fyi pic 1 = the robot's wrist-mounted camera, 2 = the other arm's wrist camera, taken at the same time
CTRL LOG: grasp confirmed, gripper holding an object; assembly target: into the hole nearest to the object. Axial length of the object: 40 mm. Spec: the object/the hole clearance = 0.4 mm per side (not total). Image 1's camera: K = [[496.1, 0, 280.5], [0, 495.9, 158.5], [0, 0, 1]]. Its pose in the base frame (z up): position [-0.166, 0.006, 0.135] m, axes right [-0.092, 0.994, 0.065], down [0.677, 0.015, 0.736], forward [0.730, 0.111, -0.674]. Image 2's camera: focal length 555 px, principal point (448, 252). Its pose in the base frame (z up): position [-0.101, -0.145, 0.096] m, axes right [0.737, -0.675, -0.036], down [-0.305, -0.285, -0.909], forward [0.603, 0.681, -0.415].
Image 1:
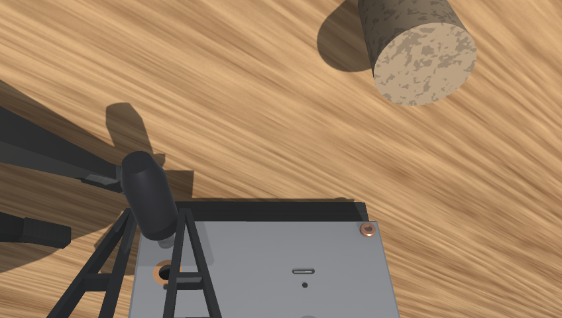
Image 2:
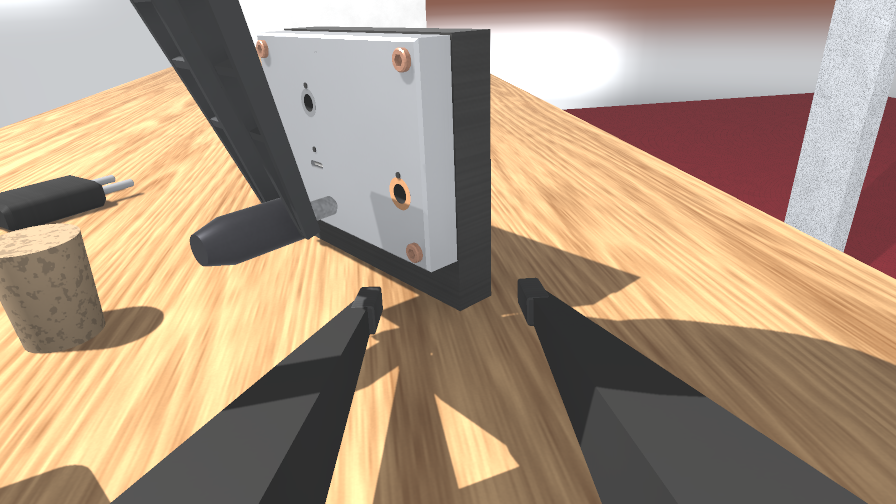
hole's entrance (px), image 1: (167, 272)
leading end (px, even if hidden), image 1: (167, 242)
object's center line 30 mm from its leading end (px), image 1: (145, 184)
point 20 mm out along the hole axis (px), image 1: (163, 241)
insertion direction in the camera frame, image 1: [-0.09, 0.68, 0.73]
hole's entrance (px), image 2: (399, 193)
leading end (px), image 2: (333, 204)
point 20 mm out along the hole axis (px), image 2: (344, 210)
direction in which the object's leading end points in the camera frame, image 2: [0.65, -0.33, 0.69]
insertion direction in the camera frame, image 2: [0.74, -0.30, 0.60]
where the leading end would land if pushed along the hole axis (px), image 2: (395, 186)
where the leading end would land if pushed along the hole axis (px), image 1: (172, 277)

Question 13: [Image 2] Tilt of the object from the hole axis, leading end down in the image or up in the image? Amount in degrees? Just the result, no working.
up, 2°

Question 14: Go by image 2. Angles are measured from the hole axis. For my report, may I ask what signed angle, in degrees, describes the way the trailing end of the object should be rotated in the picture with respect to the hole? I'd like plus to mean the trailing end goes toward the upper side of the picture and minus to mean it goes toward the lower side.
+2°

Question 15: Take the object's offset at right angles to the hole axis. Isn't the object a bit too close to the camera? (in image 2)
No

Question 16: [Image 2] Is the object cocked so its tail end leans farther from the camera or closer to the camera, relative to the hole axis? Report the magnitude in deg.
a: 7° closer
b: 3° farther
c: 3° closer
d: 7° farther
a

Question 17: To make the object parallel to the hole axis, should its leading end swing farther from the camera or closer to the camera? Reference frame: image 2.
closer

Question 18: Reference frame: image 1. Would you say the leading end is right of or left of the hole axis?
right

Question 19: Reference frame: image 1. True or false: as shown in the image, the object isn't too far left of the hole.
True
